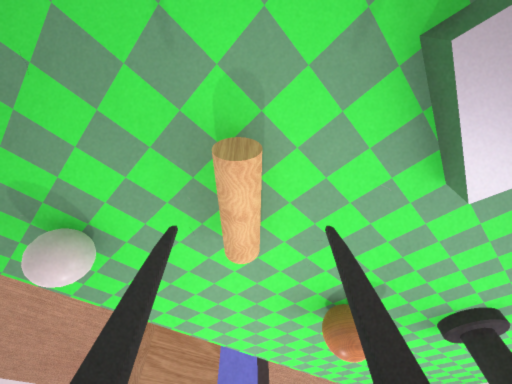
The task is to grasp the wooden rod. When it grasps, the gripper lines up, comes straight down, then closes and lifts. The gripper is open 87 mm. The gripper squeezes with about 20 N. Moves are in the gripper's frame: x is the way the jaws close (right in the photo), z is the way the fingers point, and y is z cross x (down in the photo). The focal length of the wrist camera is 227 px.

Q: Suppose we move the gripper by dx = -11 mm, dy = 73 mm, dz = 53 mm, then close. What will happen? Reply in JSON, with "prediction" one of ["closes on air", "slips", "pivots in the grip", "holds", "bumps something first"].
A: {"prediction": "holds"}

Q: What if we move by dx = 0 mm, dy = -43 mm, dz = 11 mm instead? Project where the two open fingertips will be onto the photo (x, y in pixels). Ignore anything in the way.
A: (166, 152) and (337, 153)

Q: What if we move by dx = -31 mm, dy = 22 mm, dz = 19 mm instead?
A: (147, 228) and (270, 228)

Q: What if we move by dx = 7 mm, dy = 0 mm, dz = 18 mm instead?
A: (196, 206) and (329, 206)

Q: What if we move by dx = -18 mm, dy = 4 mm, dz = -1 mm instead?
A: (147, 233) and (295, 233)
